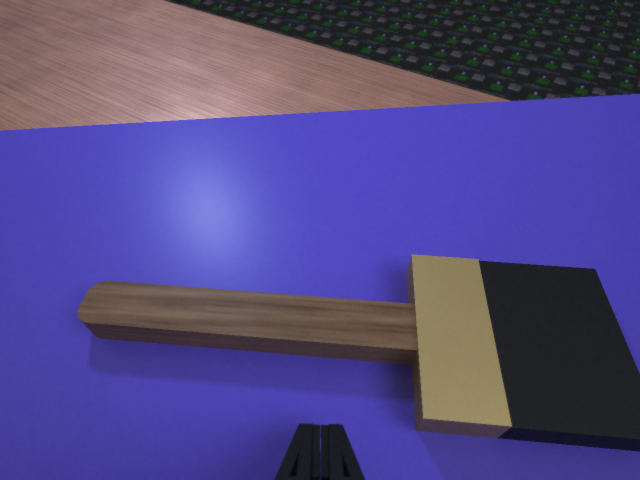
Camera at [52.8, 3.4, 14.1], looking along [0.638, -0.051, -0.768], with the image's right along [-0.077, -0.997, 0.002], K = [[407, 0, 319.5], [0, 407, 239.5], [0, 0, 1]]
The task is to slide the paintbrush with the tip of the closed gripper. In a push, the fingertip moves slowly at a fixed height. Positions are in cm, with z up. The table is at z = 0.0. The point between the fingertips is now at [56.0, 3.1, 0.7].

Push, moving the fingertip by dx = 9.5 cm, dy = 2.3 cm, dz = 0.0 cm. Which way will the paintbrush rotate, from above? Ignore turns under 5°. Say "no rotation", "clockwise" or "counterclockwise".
clockwise
